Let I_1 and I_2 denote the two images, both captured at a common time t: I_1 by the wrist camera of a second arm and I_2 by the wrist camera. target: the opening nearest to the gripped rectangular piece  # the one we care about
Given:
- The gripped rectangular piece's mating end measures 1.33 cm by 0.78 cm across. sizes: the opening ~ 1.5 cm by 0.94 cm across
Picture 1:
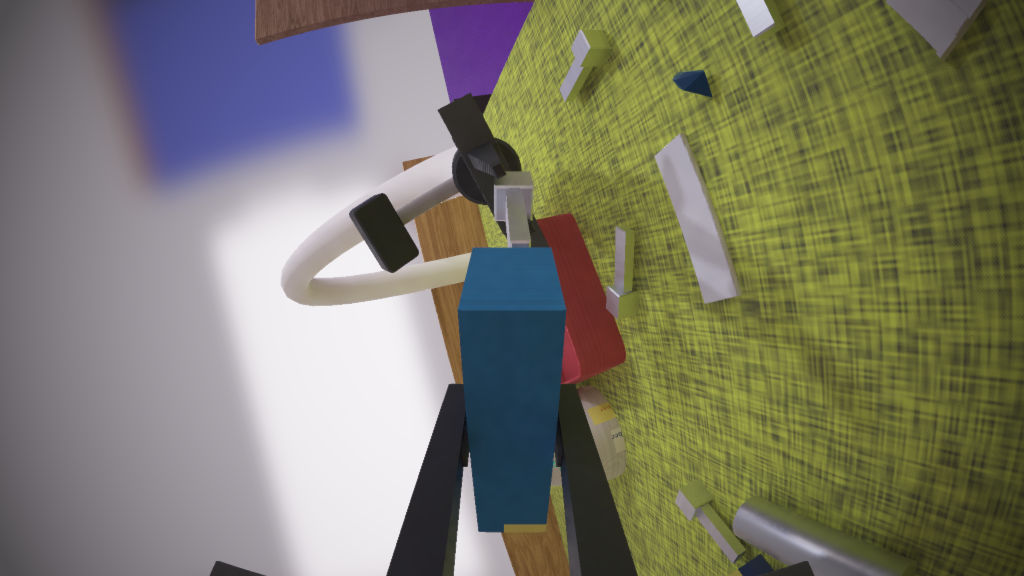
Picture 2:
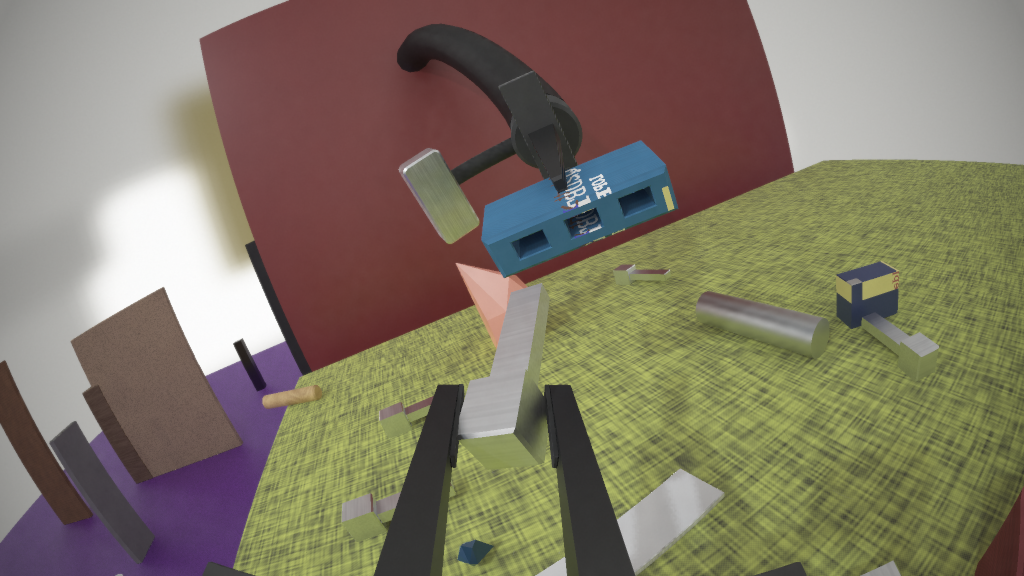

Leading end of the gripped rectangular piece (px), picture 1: (520, 257)
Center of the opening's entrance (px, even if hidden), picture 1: (509, 302)
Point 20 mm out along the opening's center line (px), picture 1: (509, 276)
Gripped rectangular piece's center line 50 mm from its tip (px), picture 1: (513, 203)
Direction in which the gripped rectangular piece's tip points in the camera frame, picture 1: [0.04, 0.58, -0.82]
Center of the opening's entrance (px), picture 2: (531, 245)
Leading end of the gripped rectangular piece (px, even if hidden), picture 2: (530, 293)
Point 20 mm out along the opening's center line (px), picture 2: (533, 269)
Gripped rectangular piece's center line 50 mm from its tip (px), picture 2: (511, 394)
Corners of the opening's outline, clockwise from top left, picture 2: (511, 243), (542, 230), (550, 247), (520, 259)
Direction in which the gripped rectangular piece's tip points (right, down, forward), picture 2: [0.15, -0.60, 0.79]
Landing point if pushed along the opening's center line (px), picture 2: (527, 254)
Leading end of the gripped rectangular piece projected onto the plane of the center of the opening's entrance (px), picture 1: (521, 292)
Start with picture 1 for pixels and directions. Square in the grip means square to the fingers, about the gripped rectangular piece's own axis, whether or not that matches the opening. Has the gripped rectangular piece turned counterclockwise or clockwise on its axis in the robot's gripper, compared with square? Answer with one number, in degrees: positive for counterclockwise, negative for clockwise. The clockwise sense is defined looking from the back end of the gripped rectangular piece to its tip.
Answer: 27
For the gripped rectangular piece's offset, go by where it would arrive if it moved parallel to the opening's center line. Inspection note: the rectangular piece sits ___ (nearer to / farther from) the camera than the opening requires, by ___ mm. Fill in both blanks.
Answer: Nearer to, 3.5 mm
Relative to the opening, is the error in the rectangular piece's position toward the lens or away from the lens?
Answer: Toward the lens
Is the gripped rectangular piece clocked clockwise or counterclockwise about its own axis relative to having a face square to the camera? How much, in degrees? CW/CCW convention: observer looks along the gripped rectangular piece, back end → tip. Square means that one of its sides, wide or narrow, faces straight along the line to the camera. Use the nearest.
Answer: Counterclockwise, 7°
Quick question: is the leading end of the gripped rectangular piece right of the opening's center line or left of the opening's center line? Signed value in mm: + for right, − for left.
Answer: 3.9
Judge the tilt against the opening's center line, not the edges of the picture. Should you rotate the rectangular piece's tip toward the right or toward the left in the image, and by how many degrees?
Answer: Toward the left, 2°
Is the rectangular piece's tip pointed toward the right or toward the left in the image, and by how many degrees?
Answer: Toward the right, 2°
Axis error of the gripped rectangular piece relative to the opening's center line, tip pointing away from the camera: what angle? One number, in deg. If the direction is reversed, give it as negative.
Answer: 9
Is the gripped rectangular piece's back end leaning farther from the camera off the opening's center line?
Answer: No
